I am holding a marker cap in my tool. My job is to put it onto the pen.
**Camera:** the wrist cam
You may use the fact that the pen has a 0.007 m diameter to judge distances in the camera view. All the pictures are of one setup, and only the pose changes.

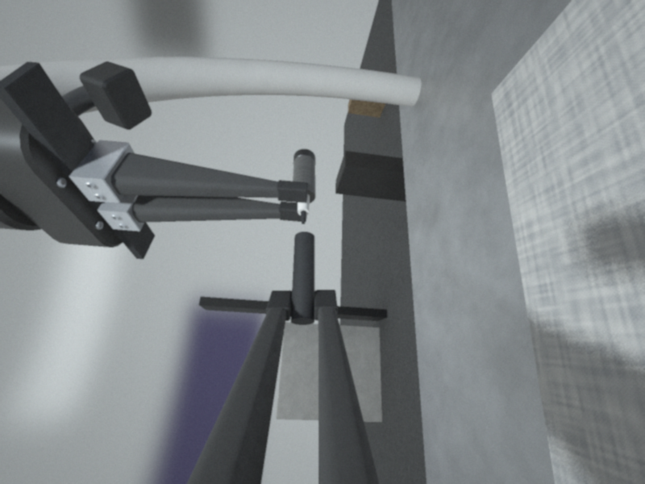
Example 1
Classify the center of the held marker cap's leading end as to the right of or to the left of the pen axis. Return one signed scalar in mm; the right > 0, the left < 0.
+1
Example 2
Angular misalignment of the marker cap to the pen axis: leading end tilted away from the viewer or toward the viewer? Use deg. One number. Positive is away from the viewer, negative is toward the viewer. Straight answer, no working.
-4
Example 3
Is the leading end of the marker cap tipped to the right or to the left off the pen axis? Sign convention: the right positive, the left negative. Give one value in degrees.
+1
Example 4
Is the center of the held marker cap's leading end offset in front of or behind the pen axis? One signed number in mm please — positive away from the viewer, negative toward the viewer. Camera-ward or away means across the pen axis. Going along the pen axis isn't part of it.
+1
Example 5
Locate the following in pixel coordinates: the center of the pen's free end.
x=303, y=223
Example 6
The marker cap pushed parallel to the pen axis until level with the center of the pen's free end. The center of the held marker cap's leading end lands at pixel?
x=304, y=224
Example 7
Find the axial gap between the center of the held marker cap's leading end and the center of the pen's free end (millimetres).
8 mm

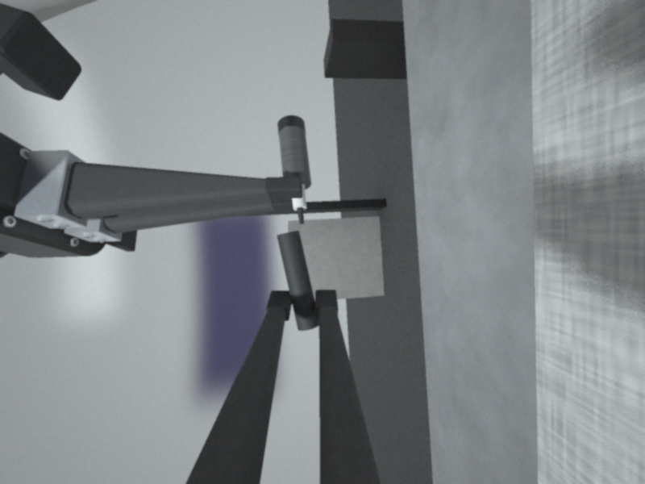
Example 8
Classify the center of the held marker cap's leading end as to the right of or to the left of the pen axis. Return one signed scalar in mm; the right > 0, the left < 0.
-7
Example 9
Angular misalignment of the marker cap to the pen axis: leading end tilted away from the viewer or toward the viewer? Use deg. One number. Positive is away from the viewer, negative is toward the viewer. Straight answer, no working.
-14
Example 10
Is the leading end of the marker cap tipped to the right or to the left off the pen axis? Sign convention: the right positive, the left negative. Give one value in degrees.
-7
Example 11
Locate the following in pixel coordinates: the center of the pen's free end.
x=301, y=223
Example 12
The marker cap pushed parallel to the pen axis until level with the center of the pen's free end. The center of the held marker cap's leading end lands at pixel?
x=287, y=225
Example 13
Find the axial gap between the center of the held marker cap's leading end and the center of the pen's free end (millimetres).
4 mm

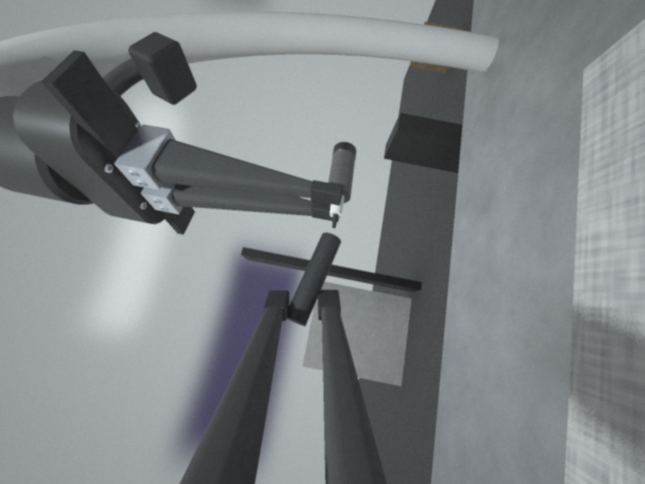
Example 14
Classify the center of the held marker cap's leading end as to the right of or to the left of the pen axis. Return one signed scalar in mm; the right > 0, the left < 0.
0
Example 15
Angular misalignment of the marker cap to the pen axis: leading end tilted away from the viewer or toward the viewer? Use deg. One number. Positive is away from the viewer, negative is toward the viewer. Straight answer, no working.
-5
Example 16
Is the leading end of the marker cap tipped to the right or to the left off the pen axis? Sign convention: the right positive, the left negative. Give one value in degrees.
+14
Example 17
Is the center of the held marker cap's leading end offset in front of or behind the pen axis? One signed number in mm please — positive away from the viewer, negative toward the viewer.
0
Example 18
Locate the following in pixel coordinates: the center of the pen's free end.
x=333, y=227
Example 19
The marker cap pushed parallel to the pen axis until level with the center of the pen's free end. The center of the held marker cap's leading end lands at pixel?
x=333, y=227
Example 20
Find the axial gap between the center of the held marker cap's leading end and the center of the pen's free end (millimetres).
7 mm

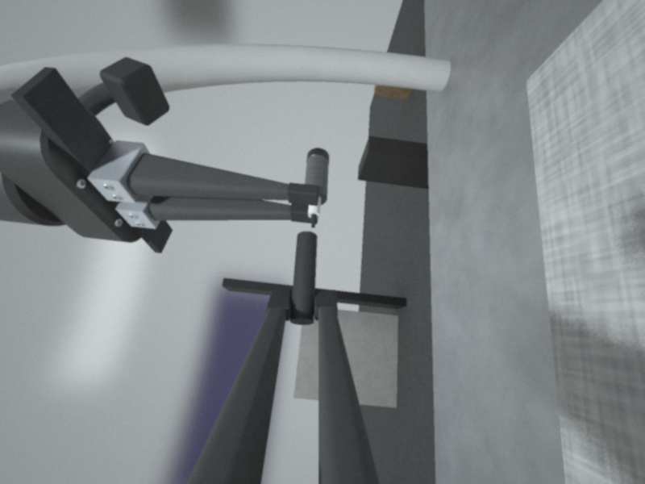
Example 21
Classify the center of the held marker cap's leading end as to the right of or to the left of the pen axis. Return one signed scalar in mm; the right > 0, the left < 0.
-3
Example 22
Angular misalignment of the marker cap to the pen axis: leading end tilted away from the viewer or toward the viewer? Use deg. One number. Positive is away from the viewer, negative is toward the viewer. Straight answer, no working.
-2
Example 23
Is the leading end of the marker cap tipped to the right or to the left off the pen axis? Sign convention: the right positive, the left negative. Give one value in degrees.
-1
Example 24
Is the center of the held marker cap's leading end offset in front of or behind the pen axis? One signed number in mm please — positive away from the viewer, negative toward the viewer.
+1
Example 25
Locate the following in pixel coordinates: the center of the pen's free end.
x=313, y=226
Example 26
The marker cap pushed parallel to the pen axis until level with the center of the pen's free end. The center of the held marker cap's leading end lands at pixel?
x=307, y=227
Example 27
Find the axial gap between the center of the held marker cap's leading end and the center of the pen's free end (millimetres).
6 mm

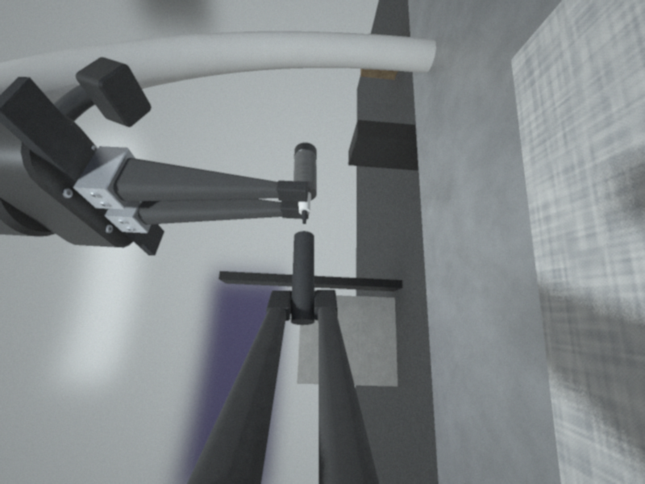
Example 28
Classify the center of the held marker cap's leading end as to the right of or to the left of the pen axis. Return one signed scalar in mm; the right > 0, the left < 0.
0
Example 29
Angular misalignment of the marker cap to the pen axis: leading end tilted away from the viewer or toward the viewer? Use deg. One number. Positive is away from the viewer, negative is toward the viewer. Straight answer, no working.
0
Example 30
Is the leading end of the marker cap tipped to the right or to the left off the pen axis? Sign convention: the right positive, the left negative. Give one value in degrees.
0
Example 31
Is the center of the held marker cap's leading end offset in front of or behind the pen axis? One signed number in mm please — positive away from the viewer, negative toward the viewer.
0
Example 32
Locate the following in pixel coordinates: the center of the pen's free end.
x=304, y=223
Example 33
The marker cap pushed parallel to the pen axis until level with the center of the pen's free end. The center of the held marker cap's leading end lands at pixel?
x=304, y=223
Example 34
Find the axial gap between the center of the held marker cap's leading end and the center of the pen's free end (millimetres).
8 mm

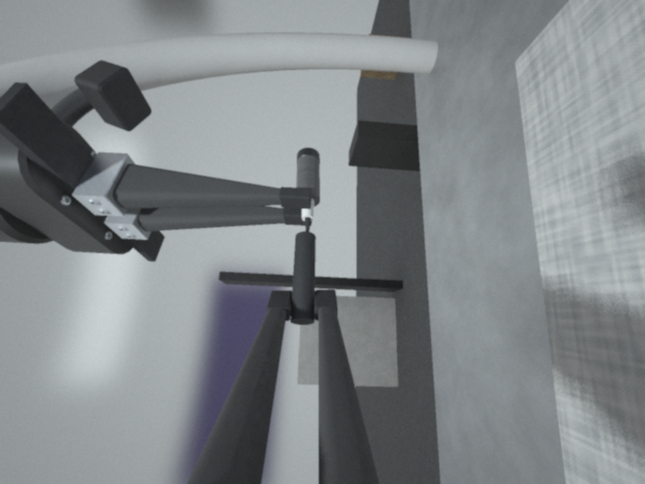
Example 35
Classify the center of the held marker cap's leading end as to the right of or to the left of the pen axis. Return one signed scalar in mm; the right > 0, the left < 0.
-1
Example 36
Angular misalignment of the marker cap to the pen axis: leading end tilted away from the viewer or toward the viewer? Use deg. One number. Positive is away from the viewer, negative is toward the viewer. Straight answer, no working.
+1
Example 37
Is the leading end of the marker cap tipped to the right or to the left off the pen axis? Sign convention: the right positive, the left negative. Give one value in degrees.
+1
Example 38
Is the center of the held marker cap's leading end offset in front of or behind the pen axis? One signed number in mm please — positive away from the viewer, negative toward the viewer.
+1
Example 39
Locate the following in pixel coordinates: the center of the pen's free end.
x=307, y=230
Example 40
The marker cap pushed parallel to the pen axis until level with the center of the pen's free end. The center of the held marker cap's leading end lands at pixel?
x=305, y=232
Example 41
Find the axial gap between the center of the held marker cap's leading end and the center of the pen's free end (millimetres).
3 mm

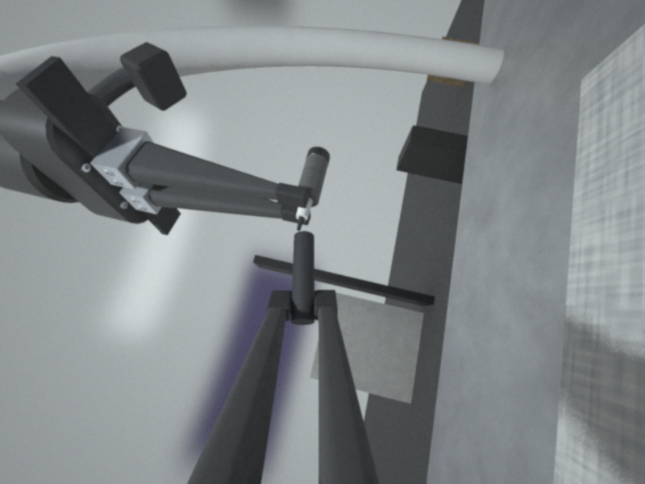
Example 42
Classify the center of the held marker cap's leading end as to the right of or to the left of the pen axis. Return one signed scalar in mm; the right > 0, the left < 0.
+4
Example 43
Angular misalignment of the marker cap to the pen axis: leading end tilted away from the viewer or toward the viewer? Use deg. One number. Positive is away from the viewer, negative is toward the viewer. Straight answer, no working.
+3
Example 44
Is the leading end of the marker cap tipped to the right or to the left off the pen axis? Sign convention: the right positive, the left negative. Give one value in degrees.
-12
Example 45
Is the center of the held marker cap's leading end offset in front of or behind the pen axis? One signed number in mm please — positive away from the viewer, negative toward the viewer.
+1
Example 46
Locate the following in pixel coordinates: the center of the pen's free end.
x=298, y=229
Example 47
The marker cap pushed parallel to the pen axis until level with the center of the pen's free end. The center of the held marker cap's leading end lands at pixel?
x=304, y=233
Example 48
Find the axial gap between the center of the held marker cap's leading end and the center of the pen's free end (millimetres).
2 mm

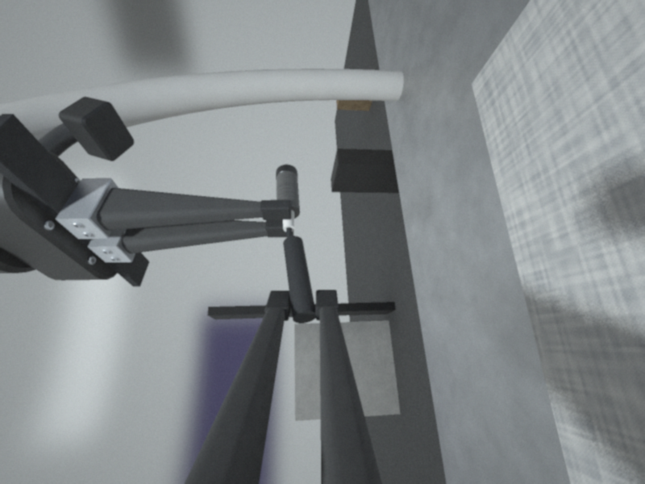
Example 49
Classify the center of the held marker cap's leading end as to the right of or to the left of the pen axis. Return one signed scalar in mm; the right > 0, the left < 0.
+2
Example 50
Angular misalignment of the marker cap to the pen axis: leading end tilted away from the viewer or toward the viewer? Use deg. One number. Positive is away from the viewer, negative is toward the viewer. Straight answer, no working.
+6
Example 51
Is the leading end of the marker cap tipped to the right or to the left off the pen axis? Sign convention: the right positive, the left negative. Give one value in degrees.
-5
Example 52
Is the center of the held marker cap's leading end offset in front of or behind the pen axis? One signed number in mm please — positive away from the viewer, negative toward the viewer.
-1
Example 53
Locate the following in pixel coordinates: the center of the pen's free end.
x=289, y=240
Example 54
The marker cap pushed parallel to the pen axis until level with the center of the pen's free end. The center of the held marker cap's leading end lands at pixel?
x=292, y=238
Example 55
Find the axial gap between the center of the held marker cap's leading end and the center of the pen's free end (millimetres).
2 mm
